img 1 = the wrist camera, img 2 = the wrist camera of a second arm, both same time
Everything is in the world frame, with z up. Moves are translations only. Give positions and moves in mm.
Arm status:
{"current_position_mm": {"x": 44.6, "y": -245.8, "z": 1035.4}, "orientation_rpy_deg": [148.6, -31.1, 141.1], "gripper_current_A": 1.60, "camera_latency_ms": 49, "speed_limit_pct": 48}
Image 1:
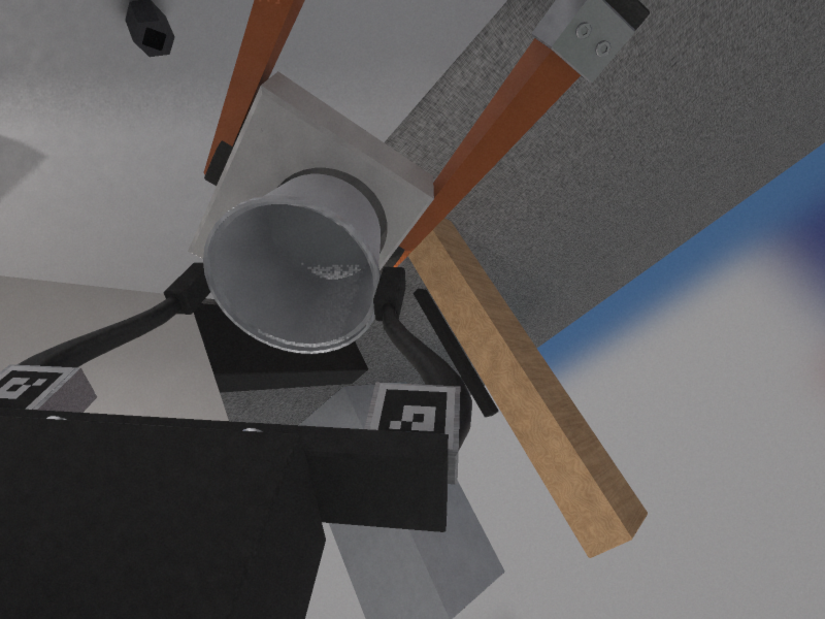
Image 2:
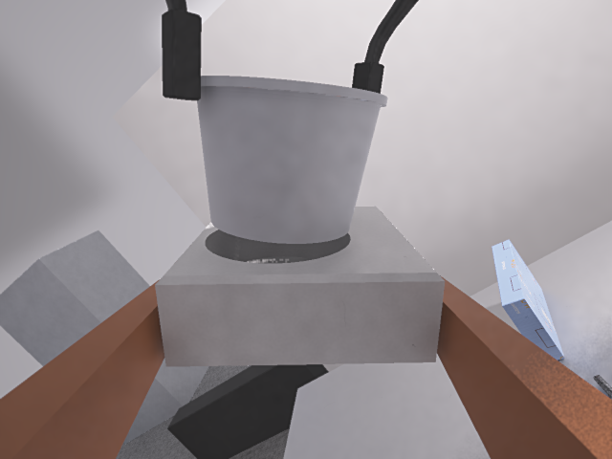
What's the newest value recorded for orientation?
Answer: [148.6, -31.1, 141.1]
